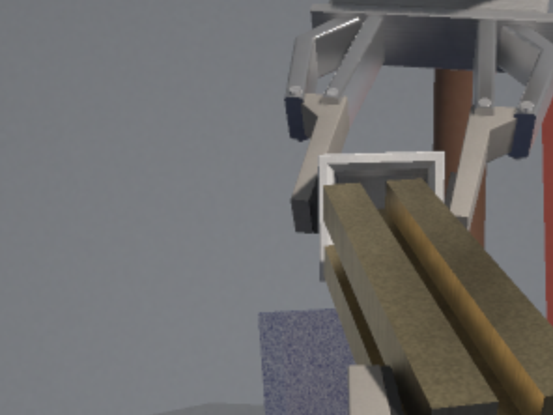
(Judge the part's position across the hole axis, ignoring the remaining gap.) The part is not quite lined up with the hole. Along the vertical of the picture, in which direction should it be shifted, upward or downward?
Upward
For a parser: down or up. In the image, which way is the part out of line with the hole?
down
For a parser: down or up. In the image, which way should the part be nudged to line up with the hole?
up
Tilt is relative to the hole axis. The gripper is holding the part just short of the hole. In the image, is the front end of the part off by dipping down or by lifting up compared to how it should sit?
up
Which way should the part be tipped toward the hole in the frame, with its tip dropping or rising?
dropping
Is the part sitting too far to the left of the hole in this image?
Yes
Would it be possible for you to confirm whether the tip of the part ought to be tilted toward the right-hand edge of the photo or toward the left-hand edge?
It ought to be tilted toward the right-hand edge.
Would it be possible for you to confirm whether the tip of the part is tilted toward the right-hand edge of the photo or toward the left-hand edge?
It is tilted toward the left-hand edge.
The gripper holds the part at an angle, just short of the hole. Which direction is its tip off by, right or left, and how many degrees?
Left, 14 degrees
